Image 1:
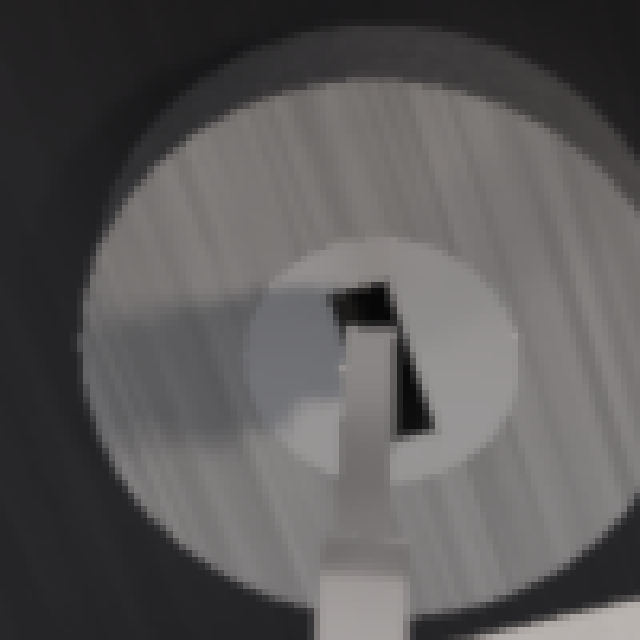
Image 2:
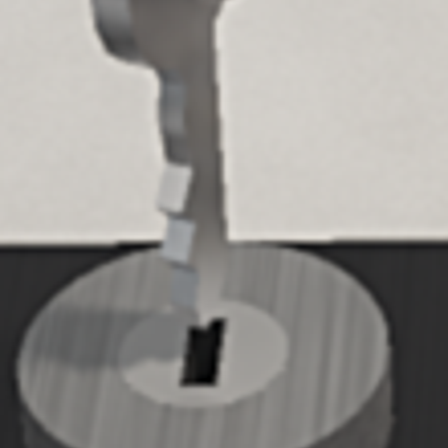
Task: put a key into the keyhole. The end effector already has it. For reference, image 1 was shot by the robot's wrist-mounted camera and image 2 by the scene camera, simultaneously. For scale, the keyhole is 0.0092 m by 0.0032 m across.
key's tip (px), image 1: x=367, y=375
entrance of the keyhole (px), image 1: x=382, y=362
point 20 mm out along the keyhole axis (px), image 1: x=370, y=561
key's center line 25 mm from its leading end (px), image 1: x=356, y=634
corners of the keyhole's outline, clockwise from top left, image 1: x=326, y=294, x=386, y=278, x=436, y=430, x=378, y=444
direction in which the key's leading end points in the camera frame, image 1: [-0.03, -0.57, 0.82]
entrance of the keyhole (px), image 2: x=203, y=352
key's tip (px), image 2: x=197, y=316
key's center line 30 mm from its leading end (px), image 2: x=177, y=18
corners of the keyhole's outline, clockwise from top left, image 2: x=189, y=319, x=227, y=318, x=217, y=386, x=179, y=387
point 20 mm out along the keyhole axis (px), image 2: x=187, y=156
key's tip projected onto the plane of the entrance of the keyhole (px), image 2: x=199, y=345
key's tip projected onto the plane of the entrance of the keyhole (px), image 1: x=369, y=348
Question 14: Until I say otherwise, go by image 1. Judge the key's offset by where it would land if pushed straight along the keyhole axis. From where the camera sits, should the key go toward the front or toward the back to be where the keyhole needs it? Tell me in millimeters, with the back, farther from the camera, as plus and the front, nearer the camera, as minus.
+0.8 mm
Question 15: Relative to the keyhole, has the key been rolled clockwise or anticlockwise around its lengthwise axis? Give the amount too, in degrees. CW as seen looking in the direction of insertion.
clockwise, 20 degrees
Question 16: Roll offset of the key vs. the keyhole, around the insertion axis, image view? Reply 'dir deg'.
cw 20
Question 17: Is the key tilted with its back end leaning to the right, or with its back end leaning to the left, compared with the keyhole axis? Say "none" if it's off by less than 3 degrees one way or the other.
none
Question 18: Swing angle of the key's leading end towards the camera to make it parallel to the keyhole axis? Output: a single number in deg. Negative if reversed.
0
